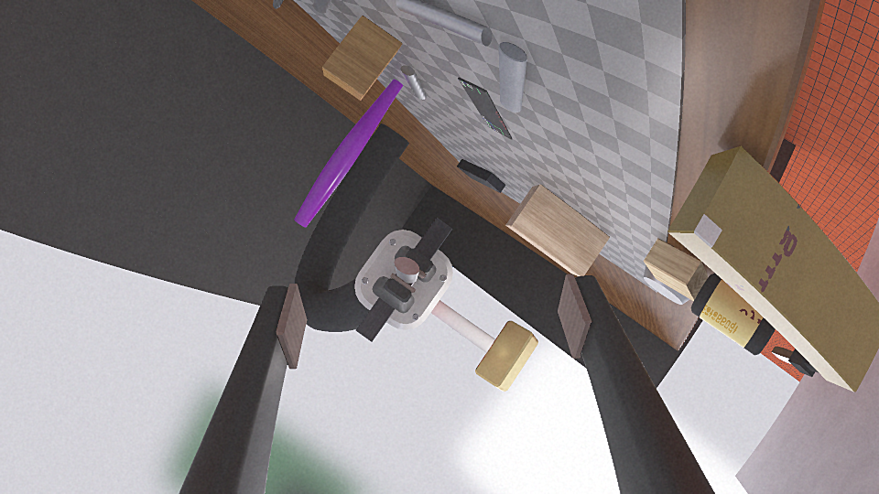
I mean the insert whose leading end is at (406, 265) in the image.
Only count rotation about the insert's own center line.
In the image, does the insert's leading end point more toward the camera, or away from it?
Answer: toward

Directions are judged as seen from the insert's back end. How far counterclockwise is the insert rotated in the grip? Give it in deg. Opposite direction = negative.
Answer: -12

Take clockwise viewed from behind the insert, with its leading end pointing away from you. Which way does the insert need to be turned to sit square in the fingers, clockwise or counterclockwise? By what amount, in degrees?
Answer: counterclockwise, 12°
